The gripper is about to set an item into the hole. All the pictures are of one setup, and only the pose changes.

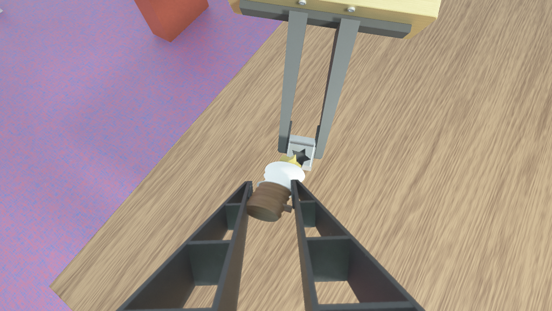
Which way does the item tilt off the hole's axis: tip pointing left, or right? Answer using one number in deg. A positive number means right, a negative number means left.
9.7
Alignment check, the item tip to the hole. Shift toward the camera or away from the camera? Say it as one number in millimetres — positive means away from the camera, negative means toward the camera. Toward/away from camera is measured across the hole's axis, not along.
0.4
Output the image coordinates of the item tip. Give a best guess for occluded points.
(290, 162)
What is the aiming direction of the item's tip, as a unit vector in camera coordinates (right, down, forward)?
[0.27, -0.35, 0.90]

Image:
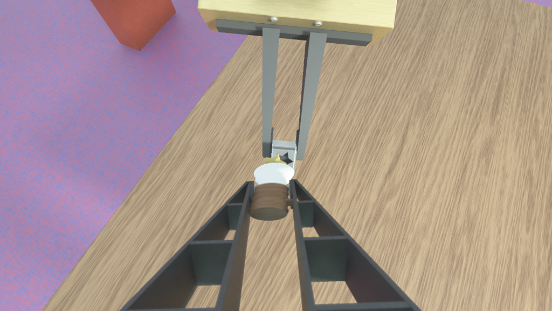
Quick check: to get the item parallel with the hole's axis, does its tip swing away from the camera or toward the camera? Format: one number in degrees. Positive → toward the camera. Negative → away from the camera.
1.6
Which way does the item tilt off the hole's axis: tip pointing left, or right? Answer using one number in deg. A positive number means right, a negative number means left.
2.8
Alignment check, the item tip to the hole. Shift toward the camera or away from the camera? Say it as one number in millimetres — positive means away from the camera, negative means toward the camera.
9.3
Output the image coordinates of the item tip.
(275, 163)
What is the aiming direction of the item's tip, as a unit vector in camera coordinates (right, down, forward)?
[0.05, -0.35, 0.94]

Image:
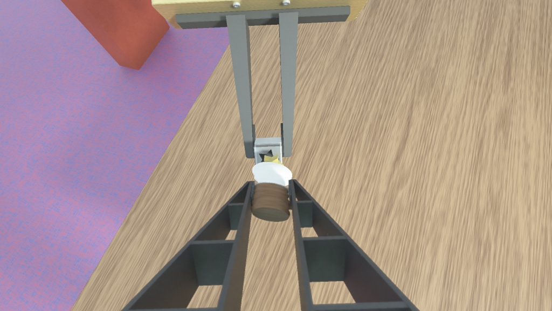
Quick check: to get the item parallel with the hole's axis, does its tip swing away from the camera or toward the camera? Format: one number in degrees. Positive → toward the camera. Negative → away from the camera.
0.4
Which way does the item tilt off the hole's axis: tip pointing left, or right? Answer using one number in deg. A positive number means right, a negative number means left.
0.2
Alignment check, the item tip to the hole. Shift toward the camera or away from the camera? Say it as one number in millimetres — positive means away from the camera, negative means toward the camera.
0.3
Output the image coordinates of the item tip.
(272, 162)
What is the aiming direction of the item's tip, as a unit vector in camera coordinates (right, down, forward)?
[0.01, -0.36, 0.93]

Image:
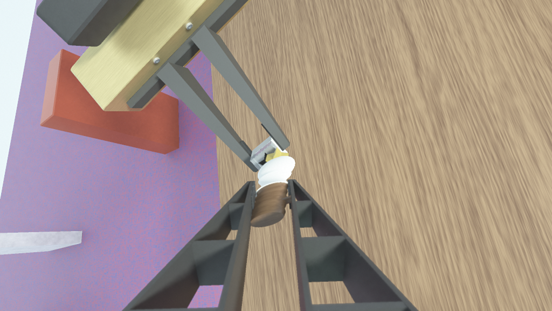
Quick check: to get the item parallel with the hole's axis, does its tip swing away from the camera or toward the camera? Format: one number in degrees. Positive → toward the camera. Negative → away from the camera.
-5.8
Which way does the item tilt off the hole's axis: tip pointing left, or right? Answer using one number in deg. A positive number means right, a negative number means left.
5.3
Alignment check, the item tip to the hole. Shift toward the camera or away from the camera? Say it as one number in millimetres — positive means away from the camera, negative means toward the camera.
5.3
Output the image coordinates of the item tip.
(278, 156)
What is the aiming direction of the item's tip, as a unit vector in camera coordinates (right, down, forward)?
[0.09, -0.46, 0.88]
